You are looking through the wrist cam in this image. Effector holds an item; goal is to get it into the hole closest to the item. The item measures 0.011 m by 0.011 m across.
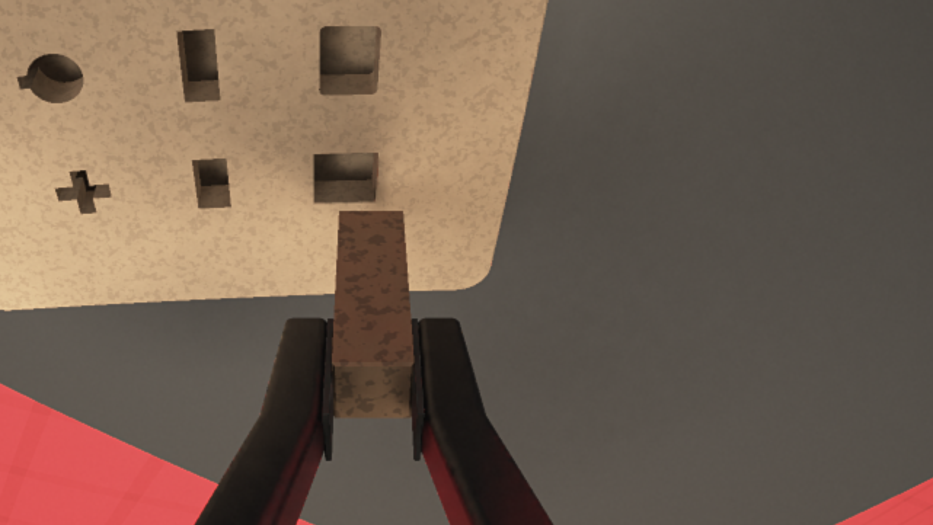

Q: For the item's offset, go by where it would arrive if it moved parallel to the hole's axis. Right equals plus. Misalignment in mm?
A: 3 mm

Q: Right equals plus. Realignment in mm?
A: -3 mm

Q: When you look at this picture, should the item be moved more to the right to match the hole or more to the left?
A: left

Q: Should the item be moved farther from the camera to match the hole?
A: No

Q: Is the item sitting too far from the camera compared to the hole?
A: Yes

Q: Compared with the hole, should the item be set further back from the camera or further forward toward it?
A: Further forward

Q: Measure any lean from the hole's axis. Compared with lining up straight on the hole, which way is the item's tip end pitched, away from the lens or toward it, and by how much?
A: Away from the lens, 10°

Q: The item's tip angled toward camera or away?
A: away

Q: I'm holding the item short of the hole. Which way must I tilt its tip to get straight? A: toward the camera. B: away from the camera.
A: A

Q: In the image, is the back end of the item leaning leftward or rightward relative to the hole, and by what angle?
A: Leftward, 4°

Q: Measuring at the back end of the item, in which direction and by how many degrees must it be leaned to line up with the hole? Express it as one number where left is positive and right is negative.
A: -4°

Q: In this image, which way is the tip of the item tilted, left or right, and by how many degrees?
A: Right, 4 degrees
